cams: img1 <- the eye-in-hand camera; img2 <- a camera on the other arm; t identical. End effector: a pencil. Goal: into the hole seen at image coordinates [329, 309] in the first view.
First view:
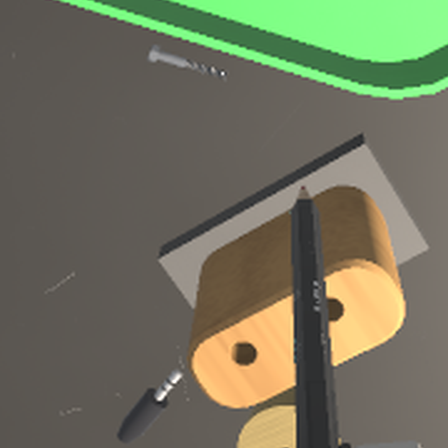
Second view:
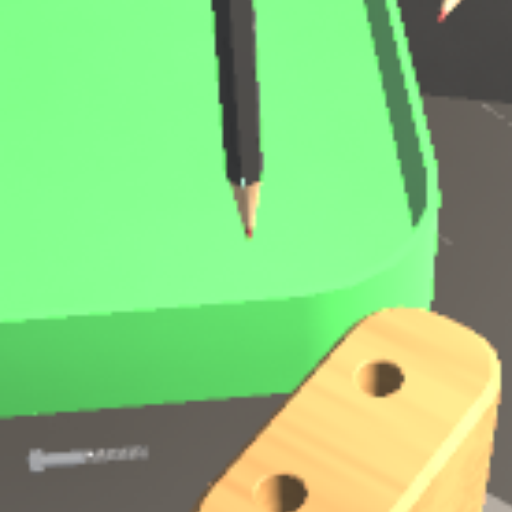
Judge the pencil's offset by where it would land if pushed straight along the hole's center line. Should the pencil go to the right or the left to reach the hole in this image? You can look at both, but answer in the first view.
The right

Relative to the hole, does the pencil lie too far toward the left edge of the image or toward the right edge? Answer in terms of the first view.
It lies too far toward the left edge.

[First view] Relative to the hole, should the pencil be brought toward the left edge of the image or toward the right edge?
It should be brought toward the right edge.

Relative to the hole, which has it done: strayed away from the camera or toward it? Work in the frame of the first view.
toward

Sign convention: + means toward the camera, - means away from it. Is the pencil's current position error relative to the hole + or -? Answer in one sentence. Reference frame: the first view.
The error is +.

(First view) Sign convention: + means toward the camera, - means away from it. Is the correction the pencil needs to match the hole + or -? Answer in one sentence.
The correction is -.
